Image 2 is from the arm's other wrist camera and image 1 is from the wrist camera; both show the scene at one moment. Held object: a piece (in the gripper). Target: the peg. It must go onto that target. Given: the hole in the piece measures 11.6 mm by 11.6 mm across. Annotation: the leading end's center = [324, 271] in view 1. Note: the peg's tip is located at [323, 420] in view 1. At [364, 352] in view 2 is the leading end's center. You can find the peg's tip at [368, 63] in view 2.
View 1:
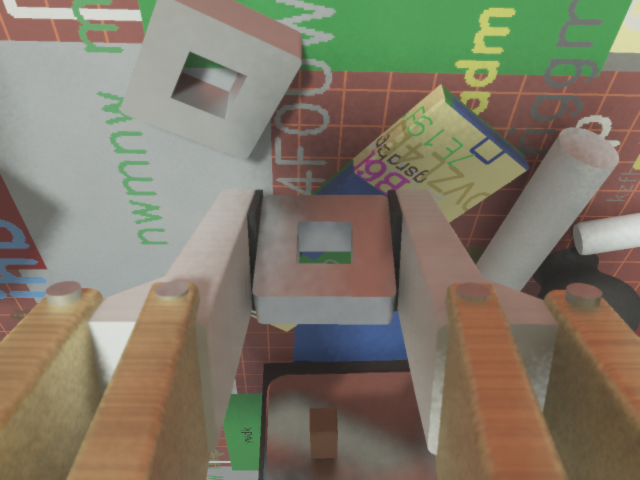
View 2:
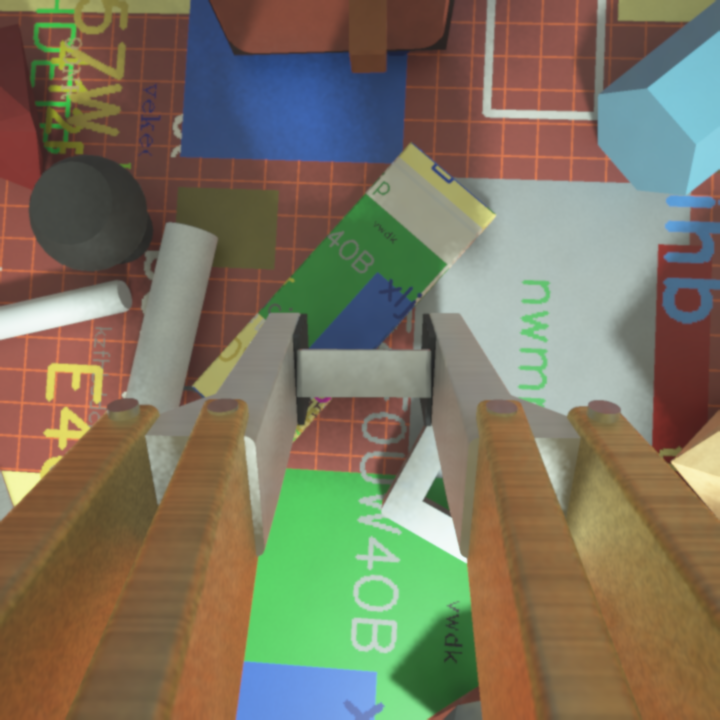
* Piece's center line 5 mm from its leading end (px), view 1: [324, 256]
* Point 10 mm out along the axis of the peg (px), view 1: [323, 405]
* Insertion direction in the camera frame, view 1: [0.01, 0.66, 0.75]
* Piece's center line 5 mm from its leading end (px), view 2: [364, 374]
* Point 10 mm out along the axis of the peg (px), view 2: [368, 106]
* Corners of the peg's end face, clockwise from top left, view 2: [351, 55], [383, 54], [384, 72], [353, 73]
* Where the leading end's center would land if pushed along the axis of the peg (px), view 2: [365, 75]
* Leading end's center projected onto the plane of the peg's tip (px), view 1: [325, 406]

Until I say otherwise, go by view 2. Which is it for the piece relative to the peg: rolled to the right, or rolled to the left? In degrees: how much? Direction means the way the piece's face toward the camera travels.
Right, 2°

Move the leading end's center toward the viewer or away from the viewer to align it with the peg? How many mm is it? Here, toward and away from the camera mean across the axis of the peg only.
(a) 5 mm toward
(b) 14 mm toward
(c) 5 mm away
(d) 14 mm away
a

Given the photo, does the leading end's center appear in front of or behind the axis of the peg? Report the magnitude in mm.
Behind, 5 mm

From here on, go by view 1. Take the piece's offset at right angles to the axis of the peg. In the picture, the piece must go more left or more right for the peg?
More left
